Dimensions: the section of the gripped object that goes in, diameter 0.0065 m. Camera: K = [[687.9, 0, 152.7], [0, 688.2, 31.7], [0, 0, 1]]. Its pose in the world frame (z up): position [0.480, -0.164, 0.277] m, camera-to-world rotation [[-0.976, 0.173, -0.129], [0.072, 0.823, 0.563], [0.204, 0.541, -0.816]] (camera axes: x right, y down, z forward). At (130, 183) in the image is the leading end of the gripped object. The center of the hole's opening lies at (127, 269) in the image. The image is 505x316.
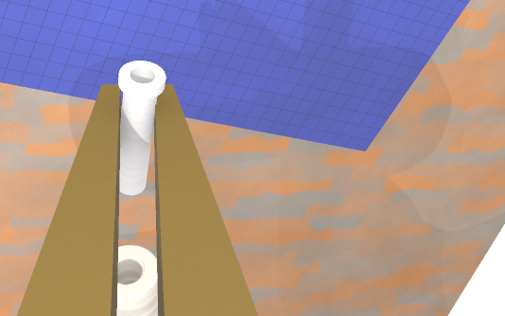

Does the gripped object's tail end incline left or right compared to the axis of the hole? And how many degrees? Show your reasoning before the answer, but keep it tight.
Tip at (130, 183)
20 mm back along its center line: (138, 113)
If it were straight, that would be at (120, 109)
The difference has a component of 16.7 px right
At about 5.14 px/mm, that's 16.7 / 5.14 = 3.2 mm
Its tail end leans asin(3.2 / 20) = 9° that way, so its tip points left
Final answer: 9° right

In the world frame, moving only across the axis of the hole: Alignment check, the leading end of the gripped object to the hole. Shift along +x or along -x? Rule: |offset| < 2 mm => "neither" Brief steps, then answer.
Move right ≈ -3.4 mm, along [-1.00, 0.00, 0.07]
Move to the far side ≈ 4.0 mm, along [-0.07, 0.02, -1.00]
x: -3.4 × -1.0 + 4.0 × -0.07 = 3.1 mm
Final answer: +x

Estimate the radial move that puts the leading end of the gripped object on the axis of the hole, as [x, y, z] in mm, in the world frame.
[3.2, 0.1, -4.2]

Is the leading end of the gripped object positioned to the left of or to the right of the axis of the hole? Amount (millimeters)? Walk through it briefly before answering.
Tip at (130, 183), hole at (127, 269)
Gap along the axis ≈ 32.3 mm
Pushed straight in, it lands at (143, 281)
Its miss has a component of 14.3 px right
Scale that way ≈ 4.2 px/mm
Offset = 14.3 / 4.2 = 3.4 mm
Final answer: 3.4 mm right

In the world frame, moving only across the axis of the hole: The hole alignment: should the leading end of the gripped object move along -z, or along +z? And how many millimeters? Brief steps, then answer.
Move right ≈ -3.4 mm, along [-1.00, 0.00, 0.07]
Move to the far side ≈ 4.0 mm, along [-0.07, 0.02, -1.00]
z: -3.4 × 0.07 + 4.0 × -1.0 = -4.2 mm
Final answer: 4.2 mm -z

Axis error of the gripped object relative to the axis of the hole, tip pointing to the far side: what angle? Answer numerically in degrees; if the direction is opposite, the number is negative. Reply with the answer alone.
+4

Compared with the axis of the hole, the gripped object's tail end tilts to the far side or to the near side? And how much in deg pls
4° to the near side

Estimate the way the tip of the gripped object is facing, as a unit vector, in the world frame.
[0.16, 0.99, -0.06]

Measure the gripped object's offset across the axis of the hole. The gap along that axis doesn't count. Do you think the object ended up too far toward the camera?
Yes

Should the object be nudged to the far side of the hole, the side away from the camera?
Yes

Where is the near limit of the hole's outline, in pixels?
(128, 282)

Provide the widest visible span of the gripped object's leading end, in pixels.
31

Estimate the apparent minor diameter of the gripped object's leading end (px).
23

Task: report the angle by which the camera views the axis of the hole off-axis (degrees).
38

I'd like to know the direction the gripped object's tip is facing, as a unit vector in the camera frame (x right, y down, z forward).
[-0.10, 0.81, 0.58]
